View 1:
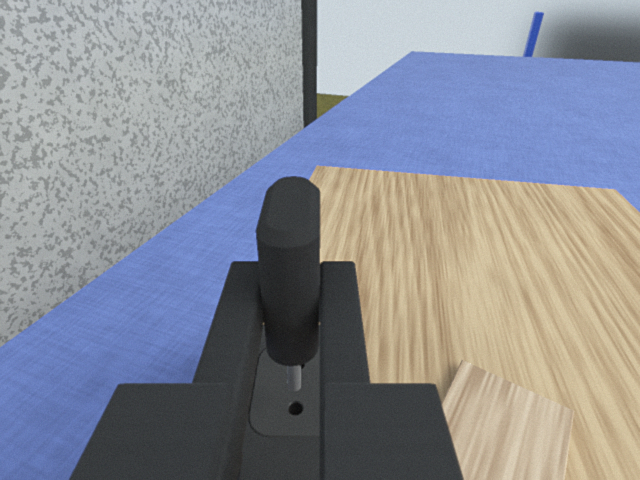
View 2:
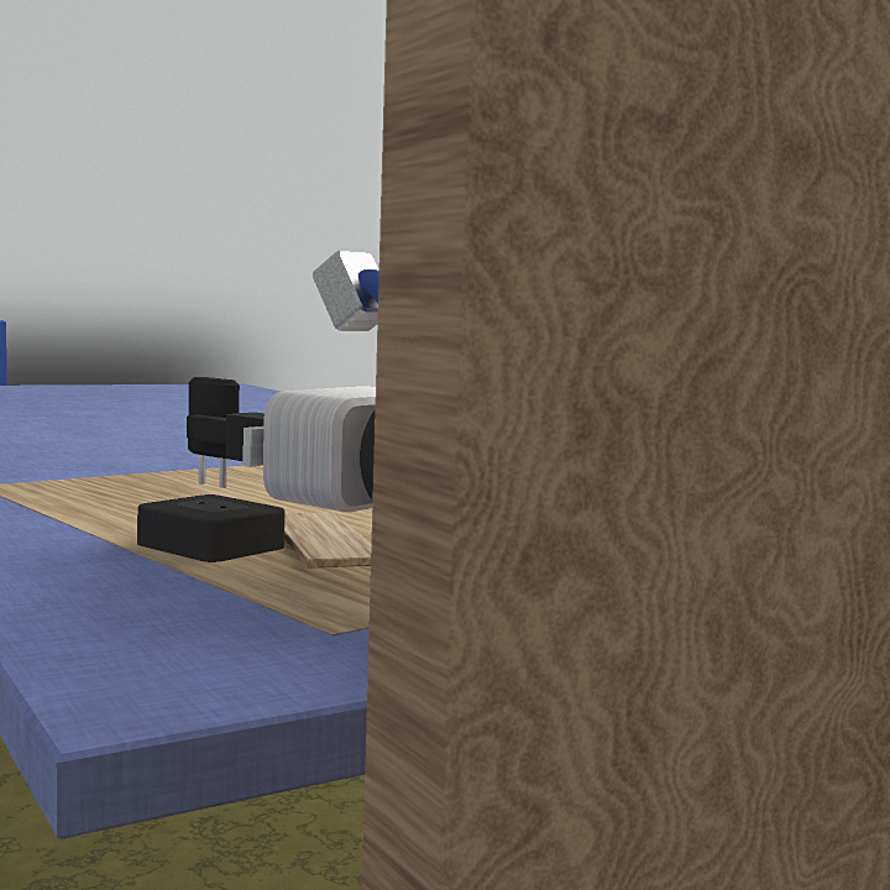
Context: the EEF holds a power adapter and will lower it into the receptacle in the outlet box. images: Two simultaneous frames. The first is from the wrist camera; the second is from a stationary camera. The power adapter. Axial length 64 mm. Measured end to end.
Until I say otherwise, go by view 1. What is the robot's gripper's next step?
It's lined up and straight, so push it straight in.
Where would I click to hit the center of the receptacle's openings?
(296, 384)
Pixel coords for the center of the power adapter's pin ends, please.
(296, 363)
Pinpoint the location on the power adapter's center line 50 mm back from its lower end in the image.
(292, 244)
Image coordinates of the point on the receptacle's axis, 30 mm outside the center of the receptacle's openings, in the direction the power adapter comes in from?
(294, 325)
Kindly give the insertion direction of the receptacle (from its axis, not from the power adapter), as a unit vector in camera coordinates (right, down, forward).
[-0.01, 0.84, 0.54]
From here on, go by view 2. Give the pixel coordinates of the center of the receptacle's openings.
(212, 505)
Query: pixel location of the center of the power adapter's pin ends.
(212, 485)
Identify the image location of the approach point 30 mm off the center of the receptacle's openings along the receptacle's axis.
(212, 455)
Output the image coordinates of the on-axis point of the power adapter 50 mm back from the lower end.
(213, 402)
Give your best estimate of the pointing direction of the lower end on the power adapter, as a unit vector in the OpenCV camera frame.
[-0.04, 0.99, 0.12]
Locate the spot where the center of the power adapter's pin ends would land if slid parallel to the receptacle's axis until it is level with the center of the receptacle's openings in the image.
(212, 505)
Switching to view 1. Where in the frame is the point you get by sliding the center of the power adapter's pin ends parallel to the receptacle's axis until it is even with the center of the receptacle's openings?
(296, 385)
